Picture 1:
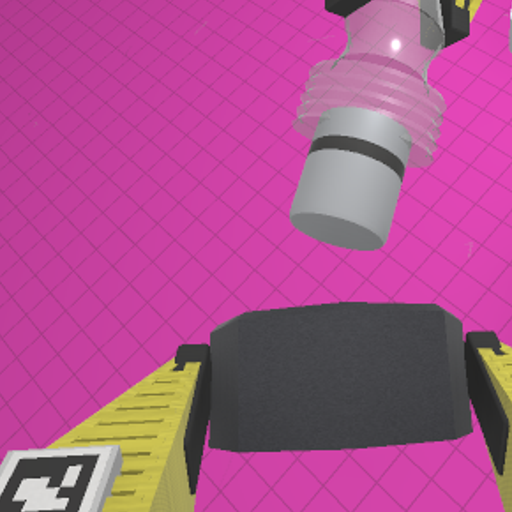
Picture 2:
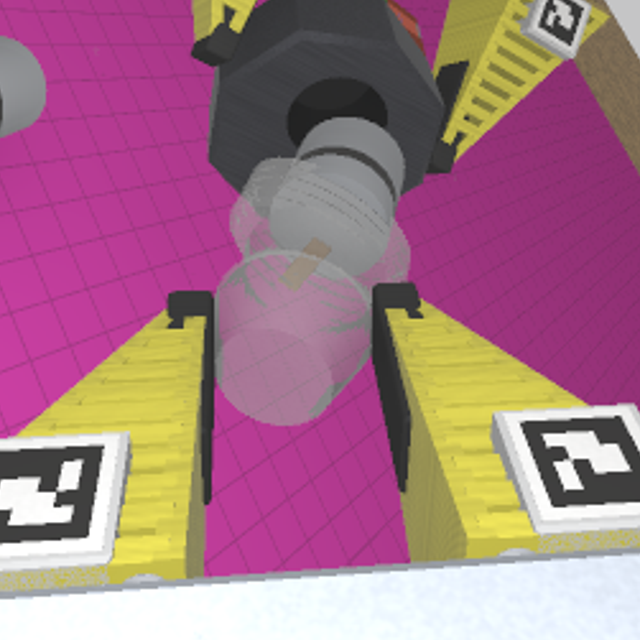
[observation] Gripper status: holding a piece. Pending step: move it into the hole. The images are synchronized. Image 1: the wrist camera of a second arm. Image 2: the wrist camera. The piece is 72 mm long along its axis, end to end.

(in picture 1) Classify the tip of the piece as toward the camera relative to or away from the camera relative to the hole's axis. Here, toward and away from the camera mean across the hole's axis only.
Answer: toward
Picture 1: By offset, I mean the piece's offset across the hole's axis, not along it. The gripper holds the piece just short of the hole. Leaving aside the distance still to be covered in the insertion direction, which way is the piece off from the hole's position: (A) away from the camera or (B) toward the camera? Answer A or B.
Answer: B
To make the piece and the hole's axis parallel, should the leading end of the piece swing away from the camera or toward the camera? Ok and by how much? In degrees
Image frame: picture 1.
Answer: 3 deg away
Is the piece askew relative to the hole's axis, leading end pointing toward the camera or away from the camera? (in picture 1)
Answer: toward
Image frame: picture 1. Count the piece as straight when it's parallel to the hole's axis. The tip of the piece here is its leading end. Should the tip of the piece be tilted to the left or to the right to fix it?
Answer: The tip should be tilted to the right.
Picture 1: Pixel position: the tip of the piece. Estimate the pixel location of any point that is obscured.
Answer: [336, 232]
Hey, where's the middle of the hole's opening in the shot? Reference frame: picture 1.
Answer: [341, 316]
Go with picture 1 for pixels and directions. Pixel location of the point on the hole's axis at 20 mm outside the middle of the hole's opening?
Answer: [337, 233]
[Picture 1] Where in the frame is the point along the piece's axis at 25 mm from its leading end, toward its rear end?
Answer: [362, 141]
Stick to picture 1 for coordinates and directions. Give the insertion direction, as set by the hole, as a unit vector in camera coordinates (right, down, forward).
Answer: [0.05, 0.96, -0.29]
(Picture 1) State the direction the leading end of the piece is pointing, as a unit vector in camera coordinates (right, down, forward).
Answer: [-0.26, 0.91, -0.33]
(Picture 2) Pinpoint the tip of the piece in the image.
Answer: [351, 163]
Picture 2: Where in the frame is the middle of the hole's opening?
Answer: [337, 121]
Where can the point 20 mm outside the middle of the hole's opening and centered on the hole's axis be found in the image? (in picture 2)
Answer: [346, 169]
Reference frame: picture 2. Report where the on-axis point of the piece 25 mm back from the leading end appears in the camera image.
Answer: [331, 220]
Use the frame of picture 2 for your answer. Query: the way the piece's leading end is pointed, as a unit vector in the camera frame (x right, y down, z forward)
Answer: [0.18, -0.40, 0.90]
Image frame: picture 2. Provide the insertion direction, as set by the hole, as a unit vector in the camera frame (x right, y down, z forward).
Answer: [-0.09, -0.54, 0.84]
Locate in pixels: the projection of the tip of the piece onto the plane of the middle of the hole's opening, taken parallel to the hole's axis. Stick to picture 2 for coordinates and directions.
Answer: [342, 116]
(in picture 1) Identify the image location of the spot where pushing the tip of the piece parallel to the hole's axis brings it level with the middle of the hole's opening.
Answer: [340, 315]
